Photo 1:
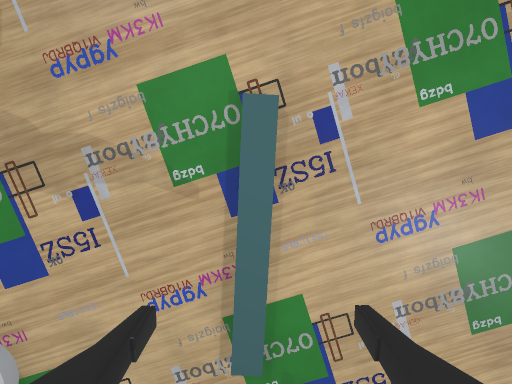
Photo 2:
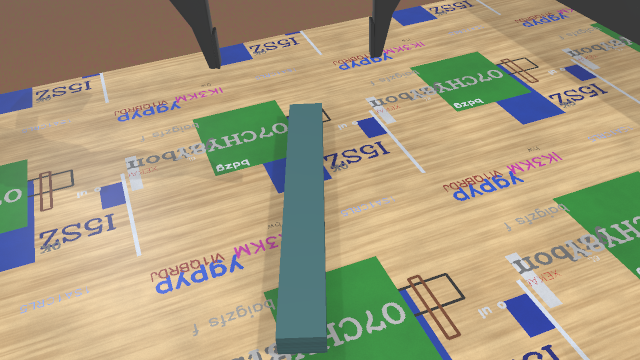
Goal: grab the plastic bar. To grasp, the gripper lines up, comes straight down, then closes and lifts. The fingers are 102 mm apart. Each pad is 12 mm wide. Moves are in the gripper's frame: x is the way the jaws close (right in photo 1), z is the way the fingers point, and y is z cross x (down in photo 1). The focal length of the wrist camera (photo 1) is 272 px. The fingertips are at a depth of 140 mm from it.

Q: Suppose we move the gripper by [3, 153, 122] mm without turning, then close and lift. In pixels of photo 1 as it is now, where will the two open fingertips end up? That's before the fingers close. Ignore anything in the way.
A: [209, 381] and [307, 381]

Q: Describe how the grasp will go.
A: The fingers miss it, and close on air.

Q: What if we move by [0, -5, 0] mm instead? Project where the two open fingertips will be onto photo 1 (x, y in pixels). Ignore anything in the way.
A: [156, 307] and [354, 306]

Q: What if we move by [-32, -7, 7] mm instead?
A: [101, 295] and [291, 294]

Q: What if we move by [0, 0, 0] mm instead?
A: [156, 315] and [354, 315]
